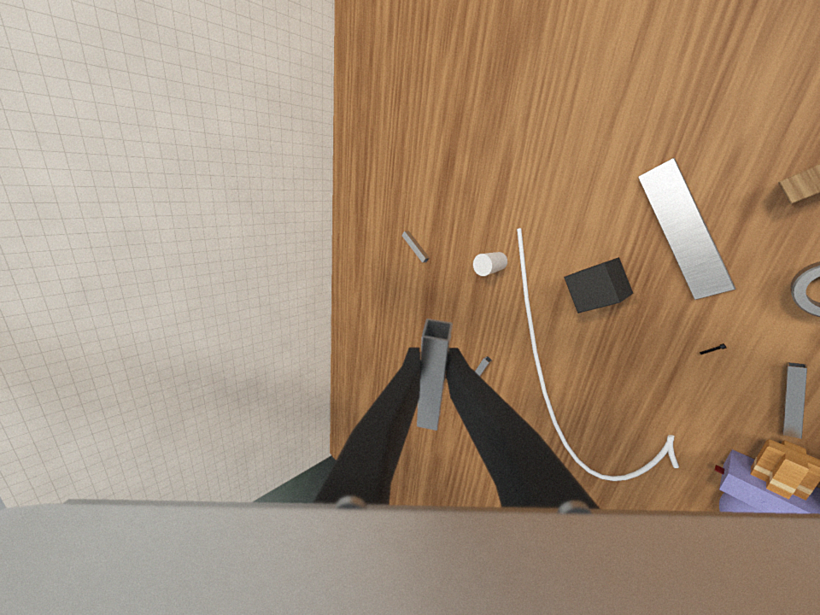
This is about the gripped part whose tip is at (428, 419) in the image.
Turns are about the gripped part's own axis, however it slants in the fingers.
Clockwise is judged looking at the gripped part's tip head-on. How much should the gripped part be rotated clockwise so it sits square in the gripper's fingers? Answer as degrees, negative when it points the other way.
11
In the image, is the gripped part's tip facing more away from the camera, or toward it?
away
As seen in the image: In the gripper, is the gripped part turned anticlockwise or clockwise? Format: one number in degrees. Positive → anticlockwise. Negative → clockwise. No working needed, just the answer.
-11
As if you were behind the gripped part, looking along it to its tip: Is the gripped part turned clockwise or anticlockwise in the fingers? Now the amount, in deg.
clockwise, 11°
